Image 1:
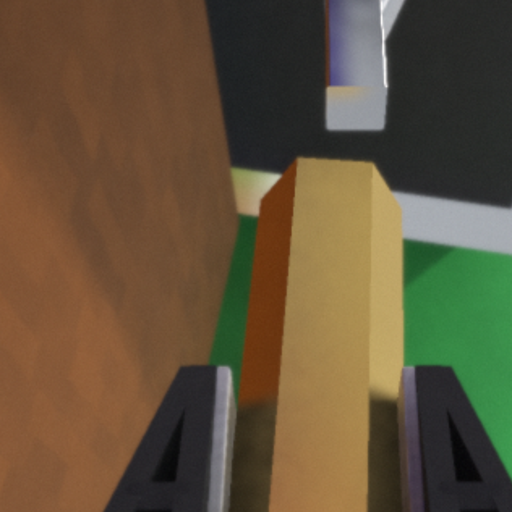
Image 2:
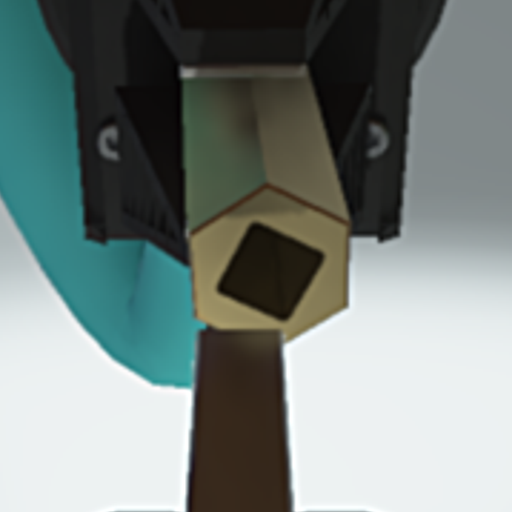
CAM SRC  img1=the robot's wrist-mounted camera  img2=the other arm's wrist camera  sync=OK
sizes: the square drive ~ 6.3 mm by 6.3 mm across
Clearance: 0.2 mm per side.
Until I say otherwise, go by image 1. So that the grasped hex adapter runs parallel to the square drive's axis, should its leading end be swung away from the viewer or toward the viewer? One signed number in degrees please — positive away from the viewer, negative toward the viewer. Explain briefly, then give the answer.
Leading end at [331, 202]
30 mm back along its center line: [318, 463]
If it were straight, that would be at [334, 470]
The difference has a component of 7.1 px toward the viewer
At about 4.97 px/mm, that's 7.1 / 4.97 = 1.4 mm
Its rear end leans asin(1.4 / 30) = 3° that way, so its leading end points away from the viewer
So: -3

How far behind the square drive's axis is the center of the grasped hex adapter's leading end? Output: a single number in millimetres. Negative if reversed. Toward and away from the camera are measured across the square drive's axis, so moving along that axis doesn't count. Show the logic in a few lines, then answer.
Image 1: leading end at [331, 202], square drive at [356, 108]
Image 2: leading end at [270, 272], square drive at [239, 368]
Let g be the gap along the axis, d the offset away from image 1's camera, and s the offset to the right in image 1
s ≈ -2.8 mm
In image 1 it looks 9.3 mm out along the axis: 0.69 g + 0.72 d + 0.01 s = 9.3
In image 2 it looks 2.4 mm across the axis (right is positive): 1.0 d - 0.04 s = 2.4
Solving: g = 11.1 mm, d = 2.3 mm
So: 2.3

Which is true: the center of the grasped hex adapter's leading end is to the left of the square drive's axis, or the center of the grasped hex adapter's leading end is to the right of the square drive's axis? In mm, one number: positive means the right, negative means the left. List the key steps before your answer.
Leading end at [331, 202], square drive at [356, 108]
Gap along the axis ≈ 11.1 mm
Pushed straight on, it lands at [330, 124]
Its miss has a component of 26.0 px to the left
Scale that way ≈ 9.26 px/mm
Offset = 26.0 / 9.26 = 2.8 mm
So: -2.8

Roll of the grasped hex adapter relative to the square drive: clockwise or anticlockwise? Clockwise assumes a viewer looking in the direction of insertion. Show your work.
Across its leading end, its midline runs from [277, 219] to [387, 184]
Matched to the square drive, that would run from [270, 200] to [392, 204]
So it's rolled about 27° anticlockwise
So: Anticlockwise

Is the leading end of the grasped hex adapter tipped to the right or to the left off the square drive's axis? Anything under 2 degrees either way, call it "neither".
Right
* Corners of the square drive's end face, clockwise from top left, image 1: [326, 86], [387, 86], [383, 129], [326, 129]
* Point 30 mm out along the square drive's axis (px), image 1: [363, 345]
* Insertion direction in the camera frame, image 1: [0.00, -0.84, 0.55]
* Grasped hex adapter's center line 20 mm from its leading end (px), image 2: [256, 176]
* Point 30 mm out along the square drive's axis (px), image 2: [239, 219]
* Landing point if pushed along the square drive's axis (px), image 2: [273, 334]
